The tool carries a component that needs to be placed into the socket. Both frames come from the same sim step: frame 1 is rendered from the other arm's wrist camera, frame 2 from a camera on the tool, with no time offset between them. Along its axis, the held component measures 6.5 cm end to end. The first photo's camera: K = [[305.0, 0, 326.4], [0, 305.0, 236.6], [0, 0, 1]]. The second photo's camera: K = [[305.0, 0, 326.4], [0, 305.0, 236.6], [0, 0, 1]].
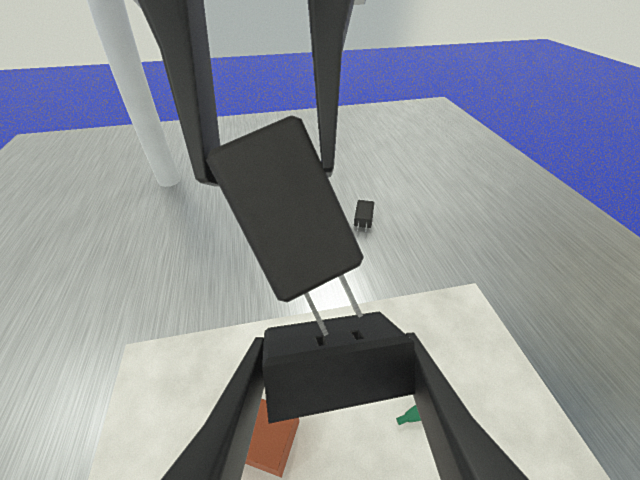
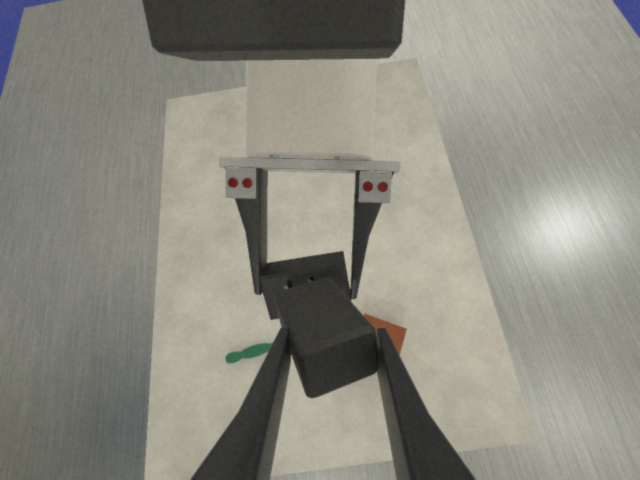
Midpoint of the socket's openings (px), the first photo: (339, 337)
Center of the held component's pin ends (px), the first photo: (342, 323)
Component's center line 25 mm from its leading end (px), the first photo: (310, 257)
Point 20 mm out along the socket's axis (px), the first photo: (334, 279)
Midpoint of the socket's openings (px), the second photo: (301, 284)
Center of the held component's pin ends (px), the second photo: (297, 287)
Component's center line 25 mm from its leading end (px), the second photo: (310, 309)
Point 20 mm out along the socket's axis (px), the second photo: (297, 304)
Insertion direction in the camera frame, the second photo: [0.02, -0.34, 0.94]
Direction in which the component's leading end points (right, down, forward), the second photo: [-0.33, -0.26, 0.91]
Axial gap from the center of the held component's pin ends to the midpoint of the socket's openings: 5.3 mm
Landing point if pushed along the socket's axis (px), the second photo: (298, 282)
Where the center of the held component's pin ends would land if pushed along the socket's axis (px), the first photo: (343, 338)
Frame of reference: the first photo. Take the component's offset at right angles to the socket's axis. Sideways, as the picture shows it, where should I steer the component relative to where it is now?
Further left
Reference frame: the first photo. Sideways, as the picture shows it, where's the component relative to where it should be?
Too far right
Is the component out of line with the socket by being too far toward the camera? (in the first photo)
Yes
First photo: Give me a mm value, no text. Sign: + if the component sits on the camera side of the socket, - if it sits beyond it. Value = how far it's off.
1.2
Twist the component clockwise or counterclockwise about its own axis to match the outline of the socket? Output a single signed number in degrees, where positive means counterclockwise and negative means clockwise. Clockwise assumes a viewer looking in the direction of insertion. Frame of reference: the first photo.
1.4
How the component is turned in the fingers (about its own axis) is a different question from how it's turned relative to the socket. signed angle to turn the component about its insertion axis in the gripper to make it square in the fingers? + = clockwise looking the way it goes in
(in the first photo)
+8.9°
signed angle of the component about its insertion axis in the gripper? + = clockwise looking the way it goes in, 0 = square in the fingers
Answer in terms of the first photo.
-8.9°
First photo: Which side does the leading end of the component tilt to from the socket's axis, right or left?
Right
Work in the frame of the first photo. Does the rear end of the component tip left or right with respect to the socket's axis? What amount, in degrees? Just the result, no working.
19.9° left
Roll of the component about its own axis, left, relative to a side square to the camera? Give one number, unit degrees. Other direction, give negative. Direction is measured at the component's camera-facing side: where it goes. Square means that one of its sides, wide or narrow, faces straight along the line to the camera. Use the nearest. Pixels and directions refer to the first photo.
-1.8
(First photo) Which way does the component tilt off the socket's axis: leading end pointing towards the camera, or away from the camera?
Away
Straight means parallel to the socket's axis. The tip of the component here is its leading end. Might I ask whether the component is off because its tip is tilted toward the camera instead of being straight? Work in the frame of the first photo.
No
